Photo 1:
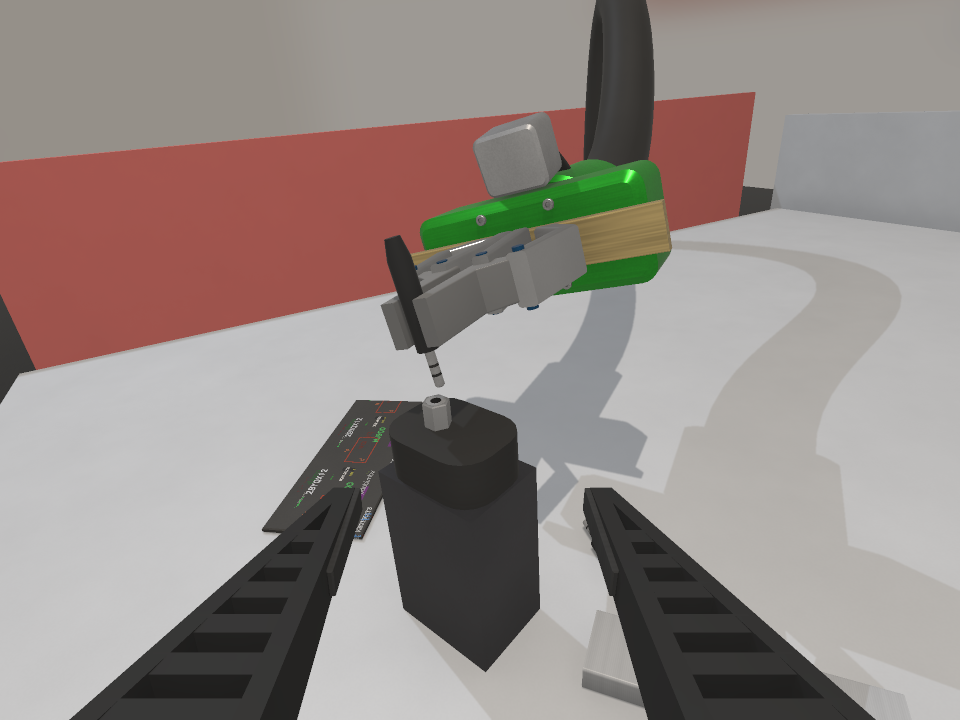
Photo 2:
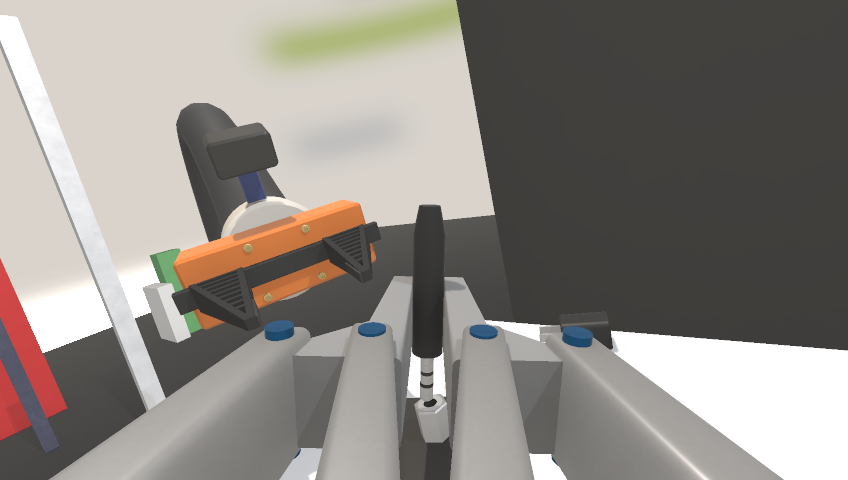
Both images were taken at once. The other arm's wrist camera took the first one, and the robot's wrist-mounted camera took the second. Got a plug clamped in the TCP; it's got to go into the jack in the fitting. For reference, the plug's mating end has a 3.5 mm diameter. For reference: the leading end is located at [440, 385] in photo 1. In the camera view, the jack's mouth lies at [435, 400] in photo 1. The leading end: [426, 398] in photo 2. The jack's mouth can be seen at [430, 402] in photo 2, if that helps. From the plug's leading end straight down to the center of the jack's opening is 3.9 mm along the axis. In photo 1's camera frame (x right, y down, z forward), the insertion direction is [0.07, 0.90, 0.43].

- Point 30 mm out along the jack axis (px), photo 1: [426, 319]
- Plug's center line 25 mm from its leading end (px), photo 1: [418, 318]
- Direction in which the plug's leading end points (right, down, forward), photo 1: [0.27, 0.91, 0.32]
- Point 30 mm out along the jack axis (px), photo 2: [406, 304]
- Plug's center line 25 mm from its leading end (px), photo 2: [428, 311]
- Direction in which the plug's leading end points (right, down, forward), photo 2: [-0.01, 0.98, 0.19]
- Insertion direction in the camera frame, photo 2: [0.21, 0.96, 0.19]
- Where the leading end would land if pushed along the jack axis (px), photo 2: [429, 411]
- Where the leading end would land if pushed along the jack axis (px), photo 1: [441, 395]
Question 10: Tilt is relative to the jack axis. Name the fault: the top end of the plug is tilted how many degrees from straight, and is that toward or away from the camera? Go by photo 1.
7 degrees away from the camera
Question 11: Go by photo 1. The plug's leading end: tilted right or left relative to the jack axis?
Right
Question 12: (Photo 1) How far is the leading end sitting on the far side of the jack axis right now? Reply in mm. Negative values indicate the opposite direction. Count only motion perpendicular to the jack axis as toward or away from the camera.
2.9
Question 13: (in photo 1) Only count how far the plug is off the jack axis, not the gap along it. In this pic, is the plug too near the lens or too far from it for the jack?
Too far
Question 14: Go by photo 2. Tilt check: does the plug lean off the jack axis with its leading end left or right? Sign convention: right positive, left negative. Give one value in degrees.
-13
